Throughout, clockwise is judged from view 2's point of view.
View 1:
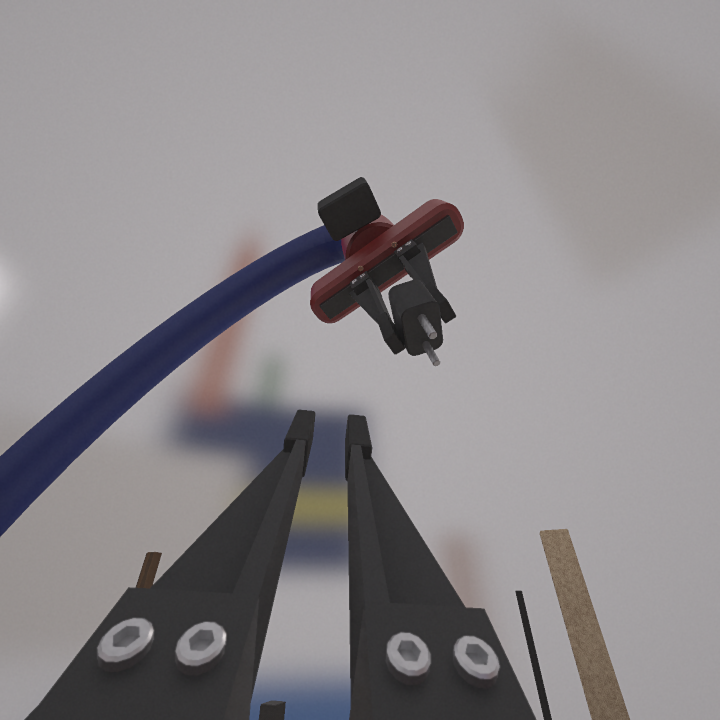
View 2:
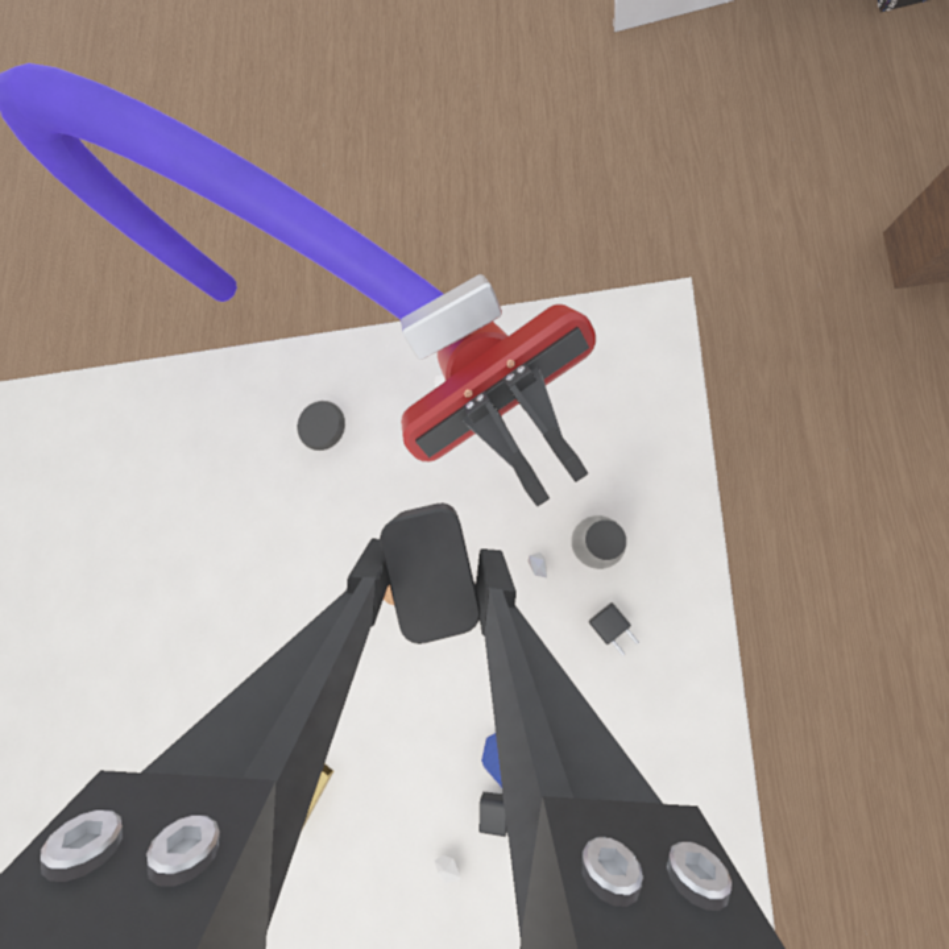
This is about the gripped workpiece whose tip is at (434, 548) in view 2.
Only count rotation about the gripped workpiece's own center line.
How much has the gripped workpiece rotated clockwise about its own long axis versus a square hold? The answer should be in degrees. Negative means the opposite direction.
-19
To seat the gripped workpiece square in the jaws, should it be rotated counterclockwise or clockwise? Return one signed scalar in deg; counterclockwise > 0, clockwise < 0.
-19
